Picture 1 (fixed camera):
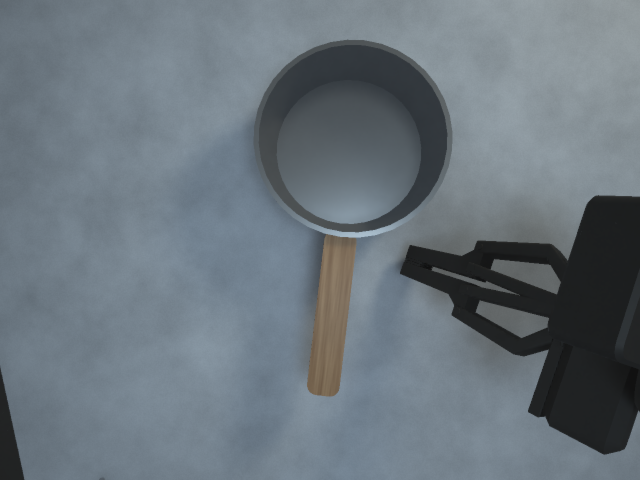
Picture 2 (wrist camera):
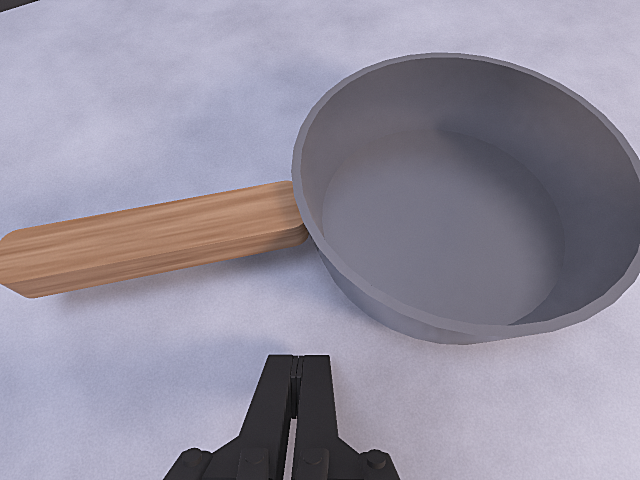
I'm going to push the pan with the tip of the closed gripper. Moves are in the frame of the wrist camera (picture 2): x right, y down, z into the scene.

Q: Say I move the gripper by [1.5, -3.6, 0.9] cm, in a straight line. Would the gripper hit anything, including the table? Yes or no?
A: Yes

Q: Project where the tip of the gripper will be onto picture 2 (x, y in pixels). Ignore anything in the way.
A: [338, 277]

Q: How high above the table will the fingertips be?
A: 1.6 cm

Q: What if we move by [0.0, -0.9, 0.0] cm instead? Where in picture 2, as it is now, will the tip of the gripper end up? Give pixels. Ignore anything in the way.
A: [299, 351]

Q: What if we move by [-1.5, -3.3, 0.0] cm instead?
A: [259, 286]
